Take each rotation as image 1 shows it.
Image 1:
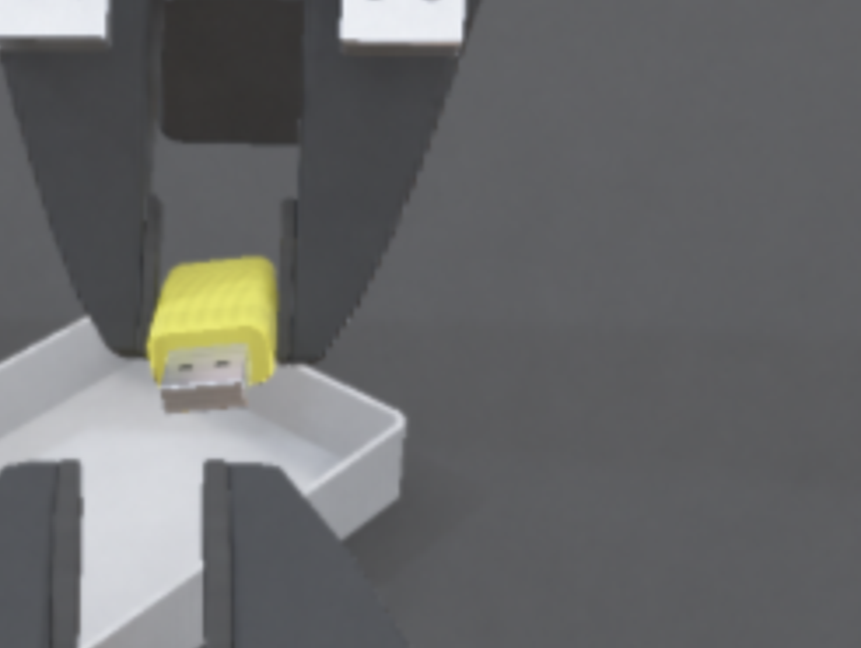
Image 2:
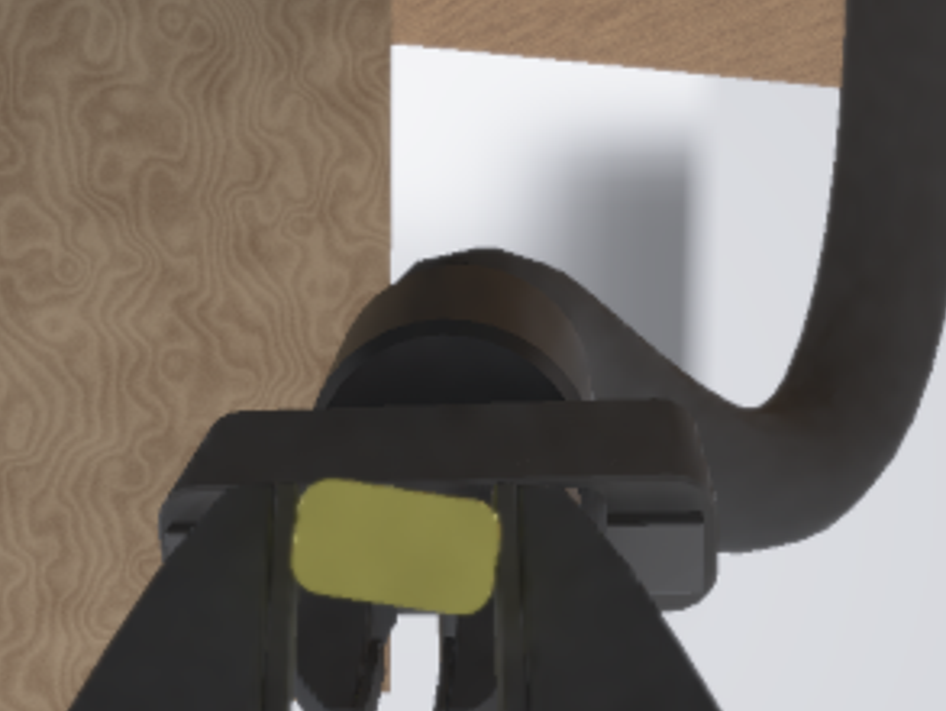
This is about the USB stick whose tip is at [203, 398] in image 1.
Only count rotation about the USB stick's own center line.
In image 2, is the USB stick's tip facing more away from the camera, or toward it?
away
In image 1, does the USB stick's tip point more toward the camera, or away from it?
toward
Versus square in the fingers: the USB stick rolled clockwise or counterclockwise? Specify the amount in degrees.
8.6° counterclockwise
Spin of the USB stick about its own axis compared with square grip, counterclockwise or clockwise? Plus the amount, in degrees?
8.6° counterclockwise
